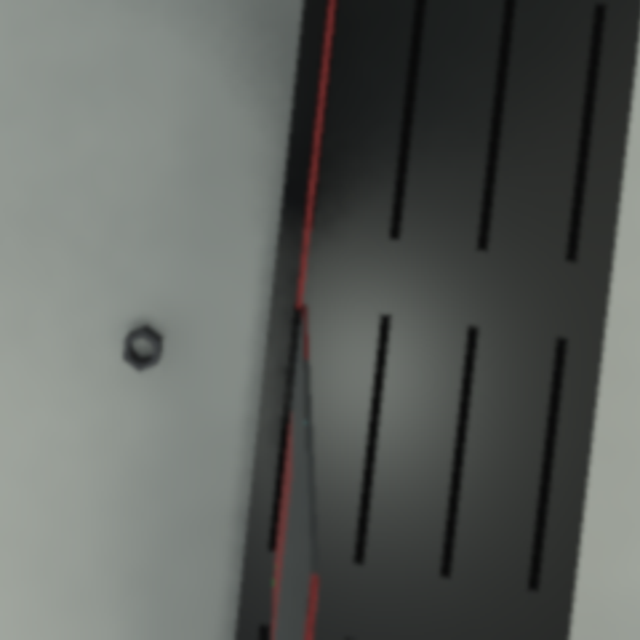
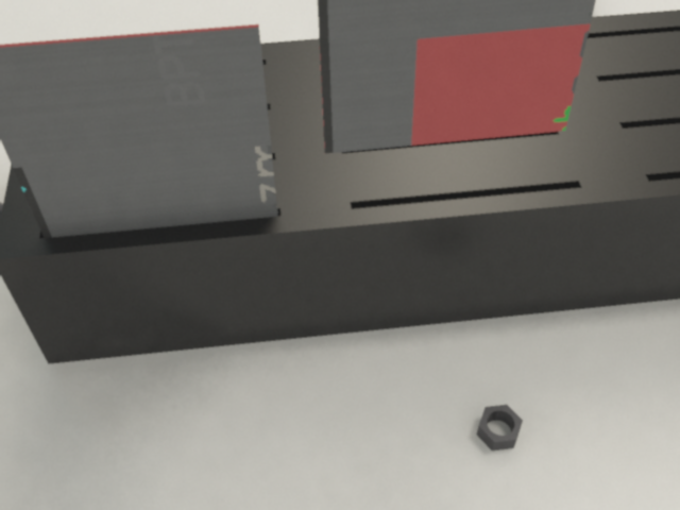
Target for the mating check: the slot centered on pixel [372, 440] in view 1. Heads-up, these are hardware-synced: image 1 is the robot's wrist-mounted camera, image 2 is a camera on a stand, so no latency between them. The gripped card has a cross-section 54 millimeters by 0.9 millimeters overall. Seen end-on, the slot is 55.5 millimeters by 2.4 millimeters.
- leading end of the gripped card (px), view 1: [290, 437]
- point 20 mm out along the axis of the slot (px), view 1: [376, 490]
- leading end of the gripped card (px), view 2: [445, 141]
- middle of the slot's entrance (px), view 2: [450, 140]
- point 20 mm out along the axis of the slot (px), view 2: [458, 77]
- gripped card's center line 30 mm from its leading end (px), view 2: [457, 22]
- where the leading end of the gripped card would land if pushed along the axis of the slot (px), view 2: [439, 193]
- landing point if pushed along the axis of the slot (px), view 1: [294, 400]
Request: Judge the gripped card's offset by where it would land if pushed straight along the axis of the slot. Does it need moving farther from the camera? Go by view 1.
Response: Yes.
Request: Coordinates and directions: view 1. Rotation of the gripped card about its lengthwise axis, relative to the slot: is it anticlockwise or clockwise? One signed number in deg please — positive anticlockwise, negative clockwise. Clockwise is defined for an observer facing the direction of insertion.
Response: 0
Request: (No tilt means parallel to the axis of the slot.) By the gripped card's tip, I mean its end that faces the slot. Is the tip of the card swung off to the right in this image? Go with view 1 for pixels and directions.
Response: No.
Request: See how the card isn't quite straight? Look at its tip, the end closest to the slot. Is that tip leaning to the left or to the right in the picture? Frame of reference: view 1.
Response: Left
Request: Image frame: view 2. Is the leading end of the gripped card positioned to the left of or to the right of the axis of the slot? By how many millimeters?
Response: left, 1.1 mm
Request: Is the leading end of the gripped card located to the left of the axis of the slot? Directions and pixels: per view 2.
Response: yes
